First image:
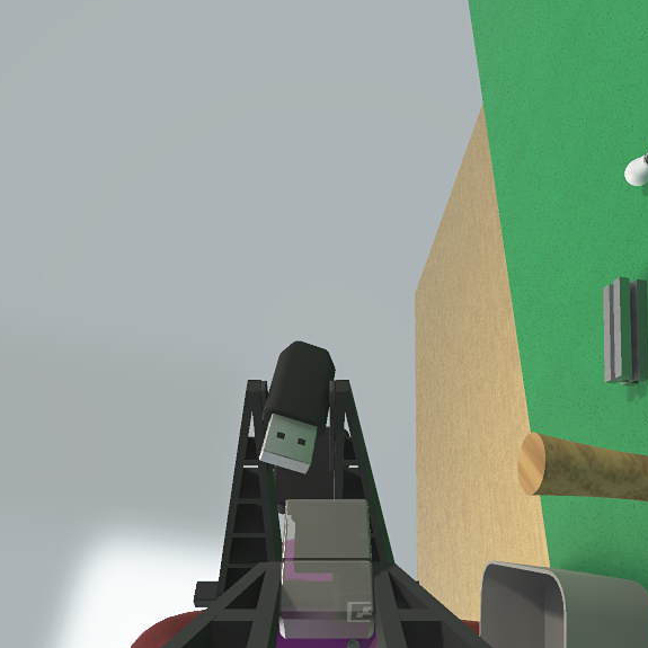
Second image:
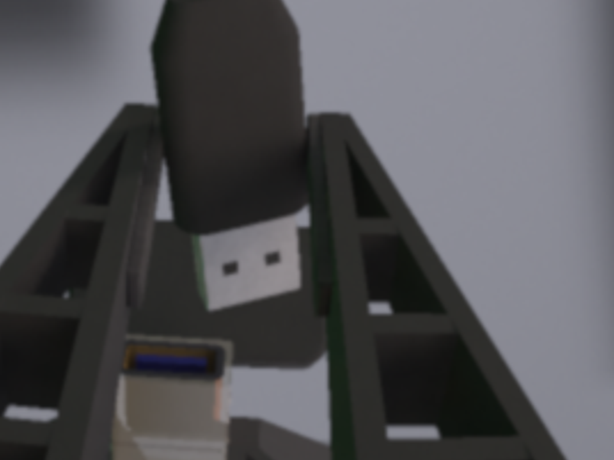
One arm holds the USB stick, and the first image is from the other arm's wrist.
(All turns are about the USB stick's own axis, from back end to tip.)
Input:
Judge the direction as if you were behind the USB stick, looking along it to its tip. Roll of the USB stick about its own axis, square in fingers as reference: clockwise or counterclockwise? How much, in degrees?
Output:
18° counterclockwise
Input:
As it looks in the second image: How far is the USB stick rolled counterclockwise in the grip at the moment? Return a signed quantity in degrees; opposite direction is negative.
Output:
18
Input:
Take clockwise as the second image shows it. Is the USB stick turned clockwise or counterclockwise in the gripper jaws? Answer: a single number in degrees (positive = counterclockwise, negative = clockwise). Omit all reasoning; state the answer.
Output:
18
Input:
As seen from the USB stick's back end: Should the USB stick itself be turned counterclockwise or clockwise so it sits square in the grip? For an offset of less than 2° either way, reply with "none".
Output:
Clockwise
